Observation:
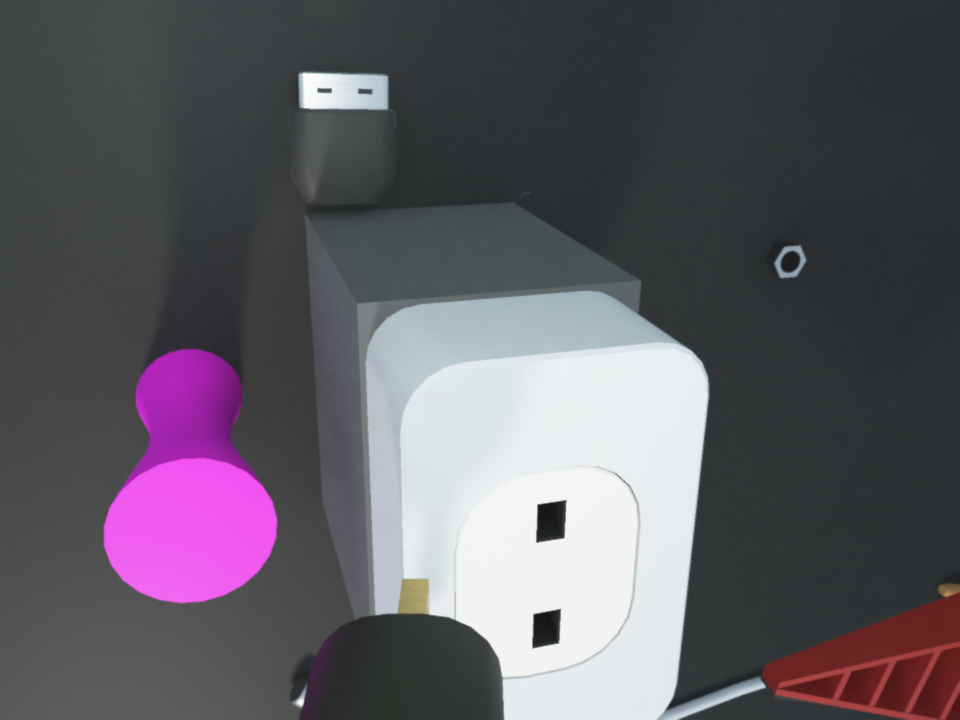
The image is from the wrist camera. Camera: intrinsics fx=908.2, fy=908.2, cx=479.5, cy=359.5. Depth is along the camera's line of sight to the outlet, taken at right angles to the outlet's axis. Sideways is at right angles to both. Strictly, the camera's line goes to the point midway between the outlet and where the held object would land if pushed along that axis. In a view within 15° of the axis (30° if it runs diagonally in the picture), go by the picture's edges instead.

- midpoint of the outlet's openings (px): [548, 576]
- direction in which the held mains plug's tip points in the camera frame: [0.00, -0.36, 0.93]
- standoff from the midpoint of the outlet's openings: 10.1 mm
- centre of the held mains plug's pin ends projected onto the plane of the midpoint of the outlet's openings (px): [403, 614]

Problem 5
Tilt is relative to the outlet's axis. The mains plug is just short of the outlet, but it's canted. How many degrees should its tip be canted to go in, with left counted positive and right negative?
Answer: +16°

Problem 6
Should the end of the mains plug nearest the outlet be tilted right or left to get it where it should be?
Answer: left

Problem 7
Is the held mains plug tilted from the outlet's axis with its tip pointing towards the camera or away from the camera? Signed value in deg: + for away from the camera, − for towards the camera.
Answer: 7

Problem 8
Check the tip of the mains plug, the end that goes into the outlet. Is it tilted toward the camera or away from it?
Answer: Away from it

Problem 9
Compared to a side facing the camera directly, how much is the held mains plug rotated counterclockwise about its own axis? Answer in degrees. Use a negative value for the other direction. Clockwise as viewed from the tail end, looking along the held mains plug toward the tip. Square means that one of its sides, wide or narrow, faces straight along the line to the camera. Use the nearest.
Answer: 6

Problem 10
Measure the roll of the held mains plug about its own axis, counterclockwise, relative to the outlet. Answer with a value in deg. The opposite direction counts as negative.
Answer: 1
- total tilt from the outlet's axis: 17°
